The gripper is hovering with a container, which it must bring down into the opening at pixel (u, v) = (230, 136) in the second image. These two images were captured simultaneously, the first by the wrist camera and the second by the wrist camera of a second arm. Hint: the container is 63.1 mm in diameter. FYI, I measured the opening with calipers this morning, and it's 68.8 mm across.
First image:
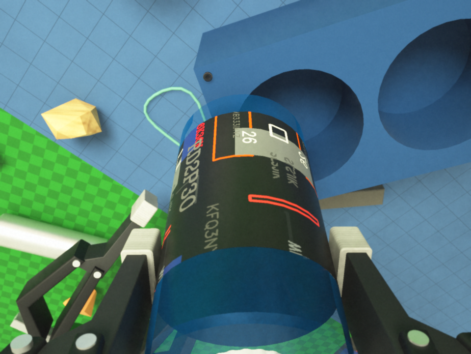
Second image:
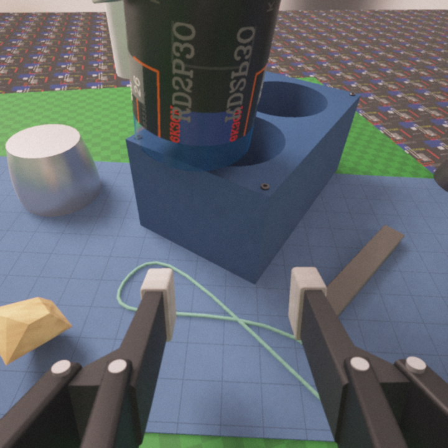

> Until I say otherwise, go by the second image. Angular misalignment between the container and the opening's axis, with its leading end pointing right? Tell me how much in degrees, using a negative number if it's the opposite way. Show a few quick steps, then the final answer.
Leading end at (193, 136)
50 mm back along its center line: (199, 41)
If it were straight, that would be at (191, 36)
The difference has a component of 9.3 px right
At about 2.23 px/mm, that's 9.3 / 2.23 = 4.2 mm
Its back end leans asin(4.2 / 50) = 5° that way, so its leading end points left
Answer: -5

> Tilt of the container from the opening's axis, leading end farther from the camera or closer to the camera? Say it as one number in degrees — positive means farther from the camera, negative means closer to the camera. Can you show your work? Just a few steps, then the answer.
If it were straight, the container would be seen about 62° from end-on
It's seen about 56° from end-on
Its back end leans 62 - 56 = 6° closer to the camera, so its leading end points farther from the camera
Answer: 6

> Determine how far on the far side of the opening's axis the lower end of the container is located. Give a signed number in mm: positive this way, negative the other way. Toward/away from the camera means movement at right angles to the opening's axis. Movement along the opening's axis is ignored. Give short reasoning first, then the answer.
The second image: leading end at (193, 136), opening at (230, 136)
The first image: leading end at (241, 146), opening at (298, 132)
Let g be the gap along the axis, d the offset away from the second image's camera, and s the offset to the right in the second image
s ≈ -22.0 mm
In the second image it looks -1.4 mm out along the axis: 0.88 g + 0.47 d + 0.03 s = -1.4
In the first image it looks -29.6 mm across the axis (right is positive): 0.86 d + 0.51 s = -29.6
Solving: g = 10.6 mm, d = -21.4 mm
Answer: -21.4
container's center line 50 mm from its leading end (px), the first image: (244, 218)
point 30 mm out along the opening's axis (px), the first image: (307, 161)
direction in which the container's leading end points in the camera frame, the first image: [-0.01, -0.66, 0.75]
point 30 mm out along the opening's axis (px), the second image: (233, 87)
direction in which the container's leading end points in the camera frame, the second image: [-0.12, 0.66, 0.74]
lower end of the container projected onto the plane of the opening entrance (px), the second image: (193, 153)
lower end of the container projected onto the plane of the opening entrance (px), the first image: (241, 137)

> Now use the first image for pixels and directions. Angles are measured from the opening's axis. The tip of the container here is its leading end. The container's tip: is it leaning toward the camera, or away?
toward
